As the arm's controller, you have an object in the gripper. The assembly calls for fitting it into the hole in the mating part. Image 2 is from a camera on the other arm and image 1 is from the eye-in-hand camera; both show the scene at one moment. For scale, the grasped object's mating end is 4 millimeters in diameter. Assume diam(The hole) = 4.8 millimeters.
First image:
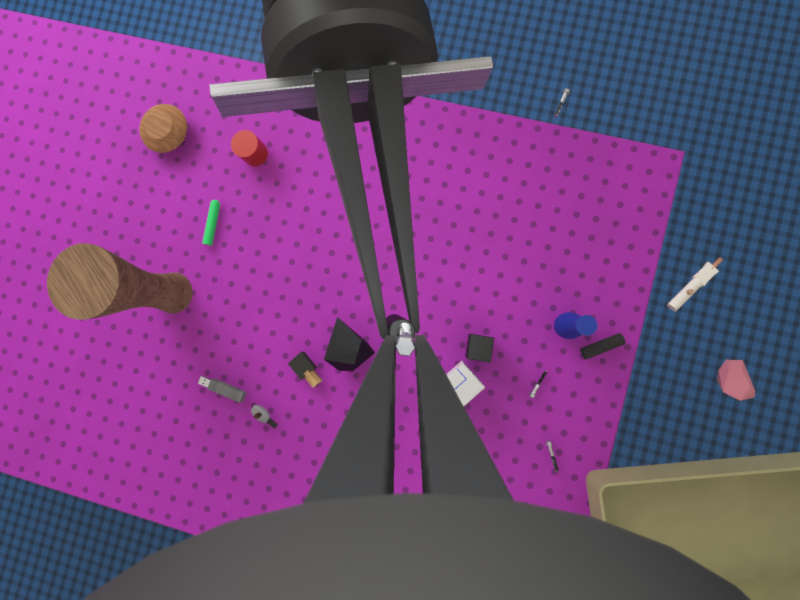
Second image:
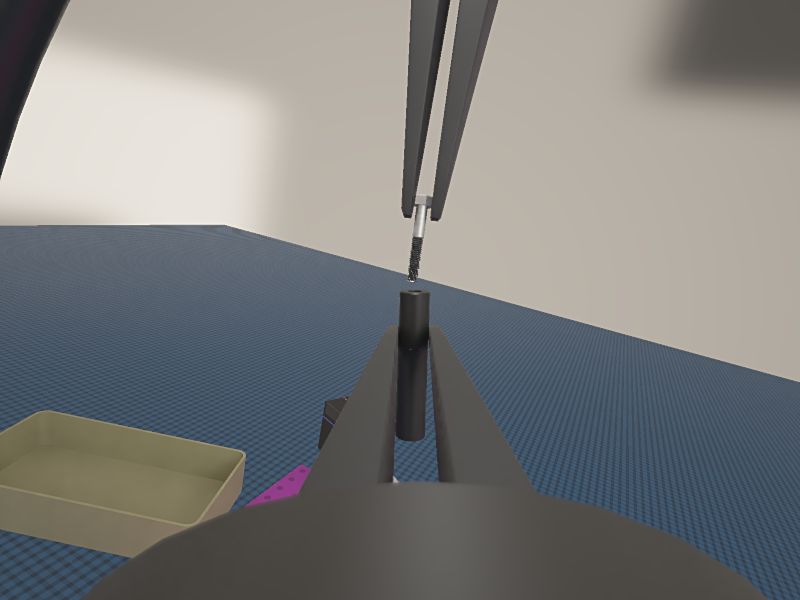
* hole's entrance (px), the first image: (402, 332)
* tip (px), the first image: (404, 327)
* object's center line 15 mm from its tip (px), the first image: (405, 336)
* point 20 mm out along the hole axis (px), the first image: (406, 336)
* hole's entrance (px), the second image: (414, 291)
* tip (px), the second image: (411, 282)
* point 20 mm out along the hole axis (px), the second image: (416, 231)
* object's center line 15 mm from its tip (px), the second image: (417, 237)
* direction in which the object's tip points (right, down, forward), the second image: [-0.13, 0.99, 0.00]
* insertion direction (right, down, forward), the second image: [-0.03, 0.99, 0.15]
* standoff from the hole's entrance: 3.2 mm
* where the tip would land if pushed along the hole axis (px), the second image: (411, 291)
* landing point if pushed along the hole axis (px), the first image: (404, 326)
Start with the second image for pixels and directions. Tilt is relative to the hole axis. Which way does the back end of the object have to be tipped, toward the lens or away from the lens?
Toward the lens
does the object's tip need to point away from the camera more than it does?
yes
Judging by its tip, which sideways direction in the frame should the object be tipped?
Right
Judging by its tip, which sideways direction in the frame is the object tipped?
Left
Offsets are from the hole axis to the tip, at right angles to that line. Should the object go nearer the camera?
No
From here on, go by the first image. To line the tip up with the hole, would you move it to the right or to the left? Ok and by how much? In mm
0.8 mm left
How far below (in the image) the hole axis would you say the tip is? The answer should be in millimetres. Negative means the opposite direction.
-2.1
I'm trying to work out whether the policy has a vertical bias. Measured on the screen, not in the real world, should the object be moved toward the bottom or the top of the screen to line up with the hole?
Bottom
